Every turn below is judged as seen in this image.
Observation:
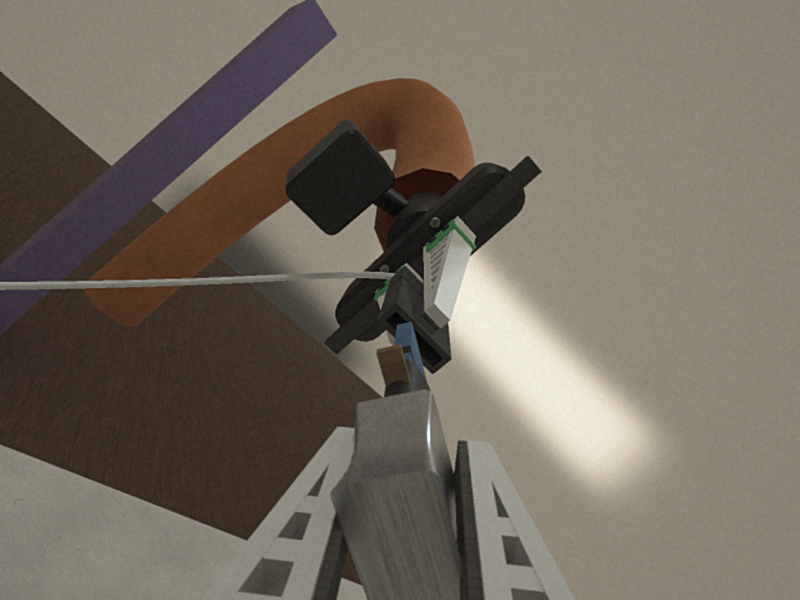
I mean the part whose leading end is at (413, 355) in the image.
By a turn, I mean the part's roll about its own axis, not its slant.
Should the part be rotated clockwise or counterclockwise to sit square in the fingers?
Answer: clockwise
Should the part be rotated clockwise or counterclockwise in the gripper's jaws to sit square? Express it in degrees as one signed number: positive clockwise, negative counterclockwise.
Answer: 18
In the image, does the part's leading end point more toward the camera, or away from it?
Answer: away
